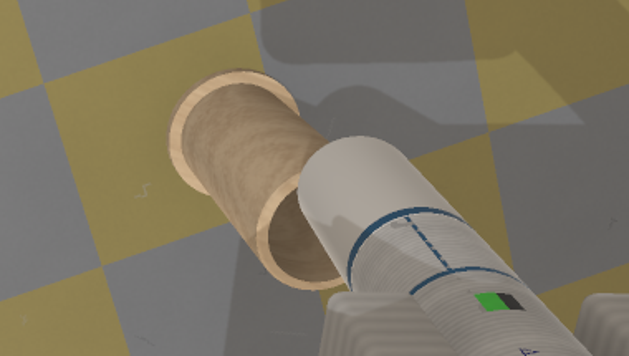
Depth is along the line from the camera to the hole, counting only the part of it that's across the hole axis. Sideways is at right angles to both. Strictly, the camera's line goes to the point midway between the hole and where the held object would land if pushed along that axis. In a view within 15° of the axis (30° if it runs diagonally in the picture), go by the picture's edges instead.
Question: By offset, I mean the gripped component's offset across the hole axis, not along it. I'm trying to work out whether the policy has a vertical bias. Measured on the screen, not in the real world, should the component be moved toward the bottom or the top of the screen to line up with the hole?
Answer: Bottom

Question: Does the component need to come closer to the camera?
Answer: No.

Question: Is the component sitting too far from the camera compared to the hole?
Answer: No

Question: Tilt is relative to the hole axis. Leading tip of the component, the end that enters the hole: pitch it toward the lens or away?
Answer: Toward the lens

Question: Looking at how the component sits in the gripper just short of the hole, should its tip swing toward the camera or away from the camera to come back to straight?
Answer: Its tip should swing 7° toward the camera.
